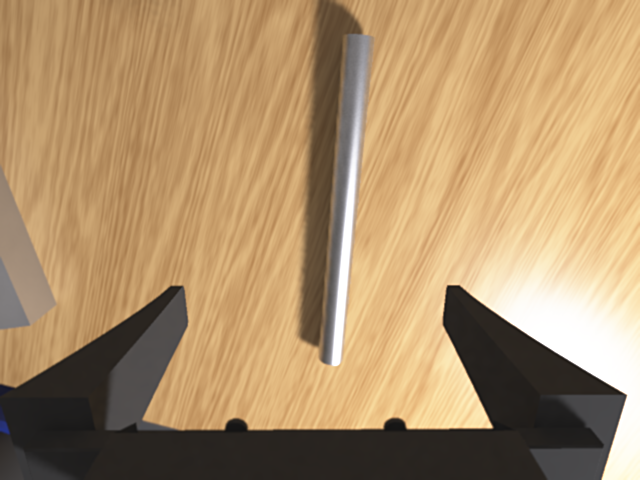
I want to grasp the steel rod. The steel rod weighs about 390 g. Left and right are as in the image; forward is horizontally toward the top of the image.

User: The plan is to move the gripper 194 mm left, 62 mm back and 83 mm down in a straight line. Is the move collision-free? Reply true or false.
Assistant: true
